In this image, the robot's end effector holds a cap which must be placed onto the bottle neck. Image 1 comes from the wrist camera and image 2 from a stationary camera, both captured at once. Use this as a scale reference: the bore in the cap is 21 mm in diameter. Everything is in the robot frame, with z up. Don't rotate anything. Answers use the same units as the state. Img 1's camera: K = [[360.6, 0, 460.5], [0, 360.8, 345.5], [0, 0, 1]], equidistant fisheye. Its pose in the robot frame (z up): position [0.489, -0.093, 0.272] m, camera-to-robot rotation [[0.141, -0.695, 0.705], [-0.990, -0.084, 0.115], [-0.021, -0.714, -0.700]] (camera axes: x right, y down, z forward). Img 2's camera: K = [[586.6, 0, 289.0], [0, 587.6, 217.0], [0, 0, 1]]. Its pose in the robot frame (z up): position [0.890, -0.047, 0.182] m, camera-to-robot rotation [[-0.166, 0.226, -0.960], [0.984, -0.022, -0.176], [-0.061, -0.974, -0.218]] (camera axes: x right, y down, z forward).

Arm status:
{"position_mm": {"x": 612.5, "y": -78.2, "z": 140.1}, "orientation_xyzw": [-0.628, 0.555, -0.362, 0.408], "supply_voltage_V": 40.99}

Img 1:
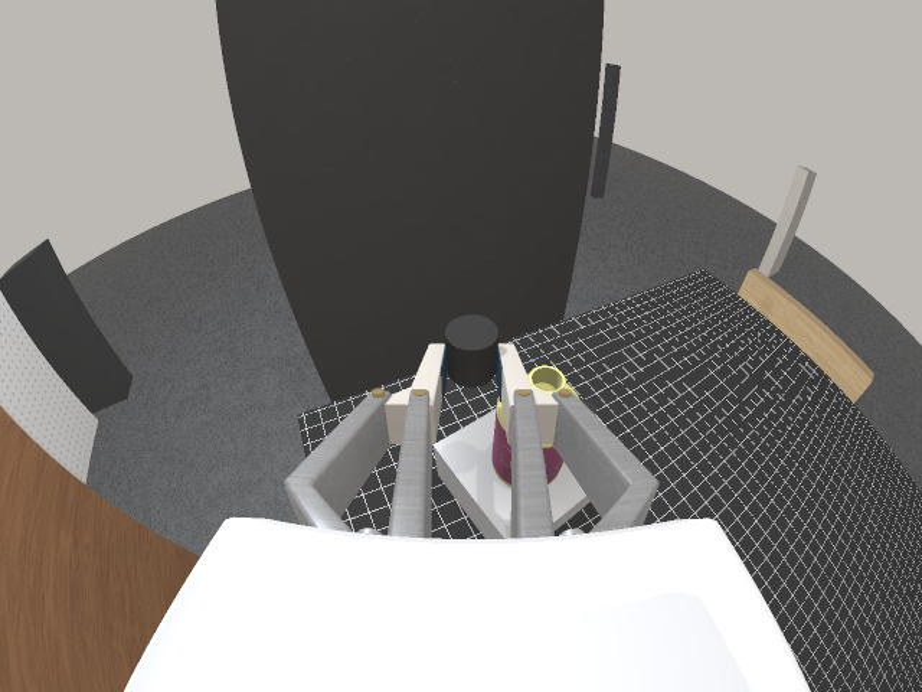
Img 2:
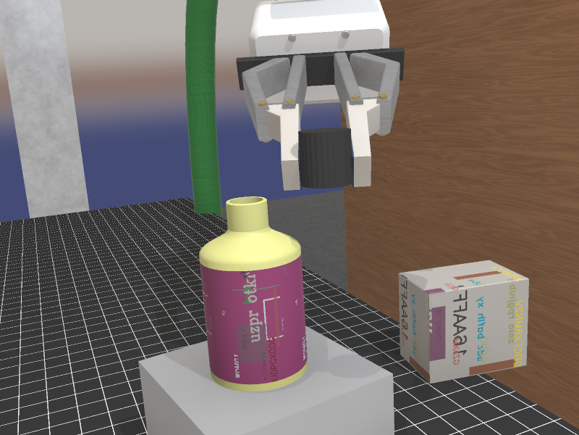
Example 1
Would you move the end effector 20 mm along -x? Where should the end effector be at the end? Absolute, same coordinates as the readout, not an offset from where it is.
{"x": 592.5, "y": -78.2, "z": 140.1}
